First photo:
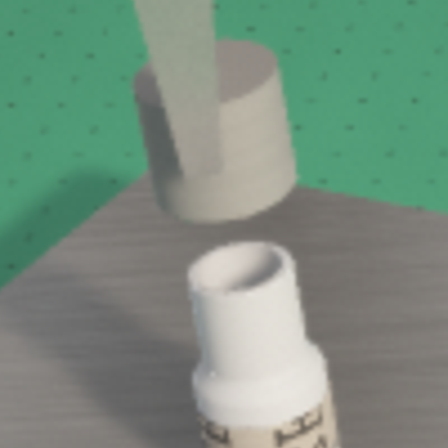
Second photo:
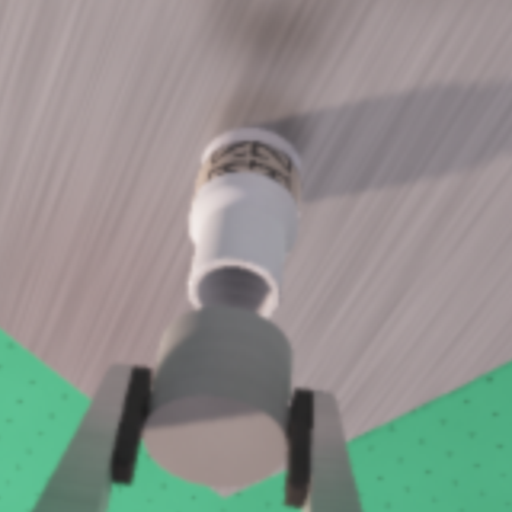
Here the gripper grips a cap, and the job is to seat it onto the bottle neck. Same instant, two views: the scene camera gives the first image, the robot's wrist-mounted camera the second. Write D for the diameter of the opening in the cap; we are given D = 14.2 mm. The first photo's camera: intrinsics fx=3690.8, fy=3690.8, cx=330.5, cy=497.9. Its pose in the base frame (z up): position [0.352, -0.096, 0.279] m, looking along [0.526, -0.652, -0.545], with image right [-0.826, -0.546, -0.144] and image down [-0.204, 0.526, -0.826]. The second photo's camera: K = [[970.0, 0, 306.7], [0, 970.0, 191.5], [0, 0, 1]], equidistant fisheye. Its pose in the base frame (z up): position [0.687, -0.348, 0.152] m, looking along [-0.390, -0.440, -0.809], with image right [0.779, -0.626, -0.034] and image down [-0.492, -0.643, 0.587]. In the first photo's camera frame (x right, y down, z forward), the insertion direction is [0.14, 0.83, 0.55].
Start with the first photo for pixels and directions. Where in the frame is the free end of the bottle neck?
(239, 268)
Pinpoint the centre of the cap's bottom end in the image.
(225, 187)
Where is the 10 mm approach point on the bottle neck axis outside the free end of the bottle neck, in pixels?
(227, 200)
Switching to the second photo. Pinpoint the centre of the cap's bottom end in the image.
(226, 353)
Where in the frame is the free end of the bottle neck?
(234, 294)
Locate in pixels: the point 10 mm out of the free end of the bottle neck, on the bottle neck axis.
(228, 342)
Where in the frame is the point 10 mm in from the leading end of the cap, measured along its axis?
(219, 407)
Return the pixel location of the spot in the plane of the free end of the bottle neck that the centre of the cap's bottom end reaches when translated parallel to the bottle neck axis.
(234, 295)
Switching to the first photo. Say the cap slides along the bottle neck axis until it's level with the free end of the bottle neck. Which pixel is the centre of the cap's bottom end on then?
(240, 267)
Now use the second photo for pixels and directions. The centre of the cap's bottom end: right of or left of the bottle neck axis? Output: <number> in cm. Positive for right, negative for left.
0.00
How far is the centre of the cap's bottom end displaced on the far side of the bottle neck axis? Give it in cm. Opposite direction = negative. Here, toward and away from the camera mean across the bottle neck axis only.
0.02
